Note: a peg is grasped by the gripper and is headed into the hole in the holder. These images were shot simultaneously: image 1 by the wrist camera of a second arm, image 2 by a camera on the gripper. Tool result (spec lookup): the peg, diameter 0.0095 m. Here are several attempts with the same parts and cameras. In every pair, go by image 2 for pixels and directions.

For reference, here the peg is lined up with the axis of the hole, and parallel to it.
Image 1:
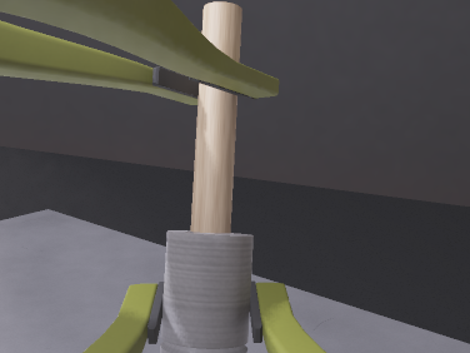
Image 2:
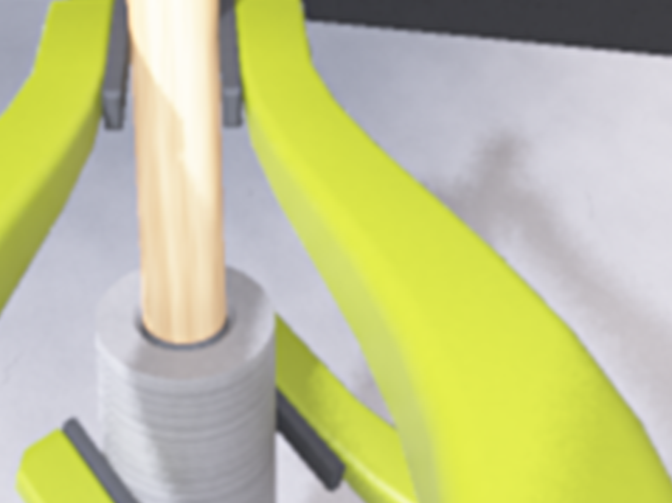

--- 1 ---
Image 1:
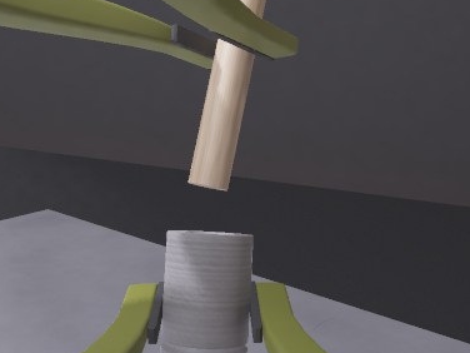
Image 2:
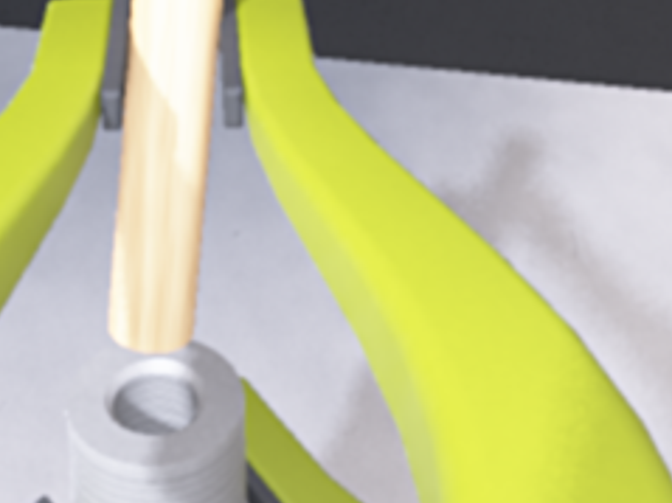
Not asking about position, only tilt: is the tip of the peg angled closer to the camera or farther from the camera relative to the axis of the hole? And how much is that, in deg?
closer, 5°
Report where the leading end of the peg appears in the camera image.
[151, 326]
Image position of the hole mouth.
[155, 396]

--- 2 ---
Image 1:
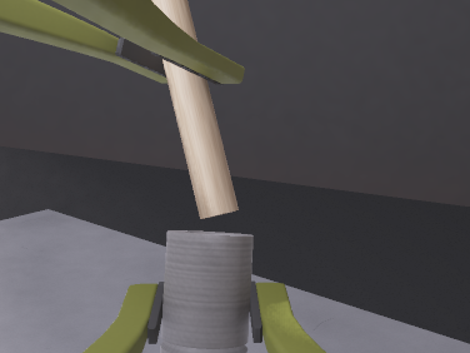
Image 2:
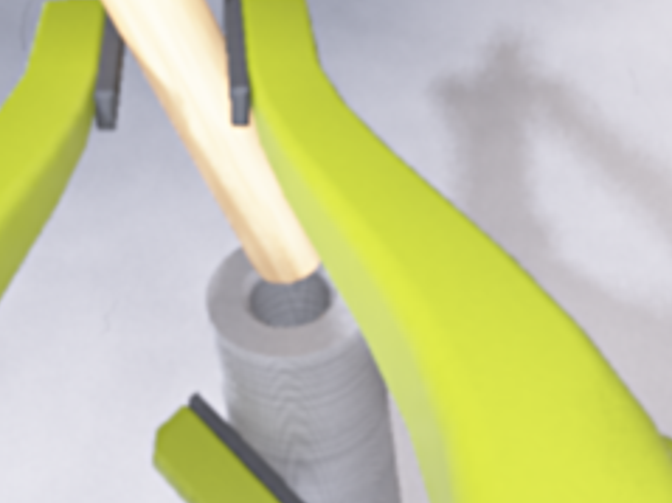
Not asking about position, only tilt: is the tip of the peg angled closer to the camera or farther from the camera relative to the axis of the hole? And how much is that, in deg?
farther, 10°
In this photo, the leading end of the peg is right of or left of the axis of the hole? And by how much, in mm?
right, 0.7 mm
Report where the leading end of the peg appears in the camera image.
[288, 247]
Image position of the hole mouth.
[288, 290]

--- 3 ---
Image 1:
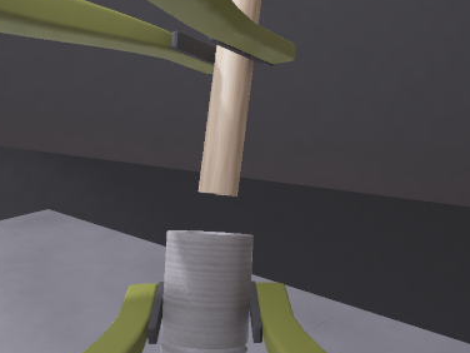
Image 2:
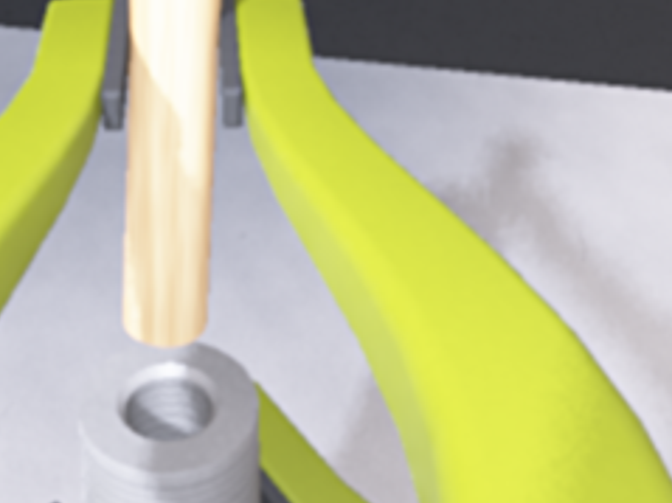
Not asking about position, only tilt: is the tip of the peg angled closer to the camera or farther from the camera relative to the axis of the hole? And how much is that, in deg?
closer, 2°
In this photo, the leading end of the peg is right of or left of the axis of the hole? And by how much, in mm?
right, 0.1 mm
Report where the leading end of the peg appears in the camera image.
[165, 319]
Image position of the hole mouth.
[168, 401]

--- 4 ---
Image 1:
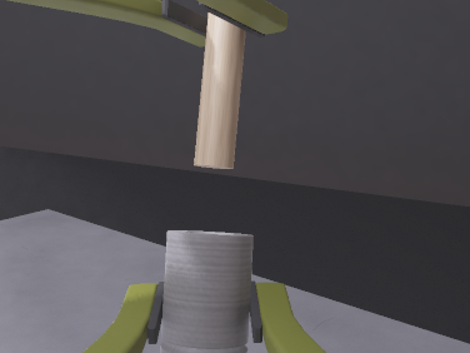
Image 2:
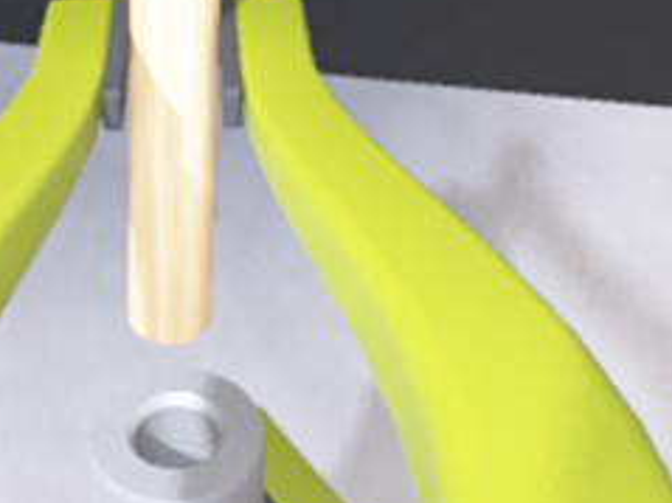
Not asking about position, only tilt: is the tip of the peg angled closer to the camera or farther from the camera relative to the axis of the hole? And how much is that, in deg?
0°
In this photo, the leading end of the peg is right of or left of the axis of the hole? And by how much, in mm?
left, 0.1 mm
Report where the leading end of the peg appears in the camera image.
[170, 314]
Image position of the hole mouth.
[176, 429]
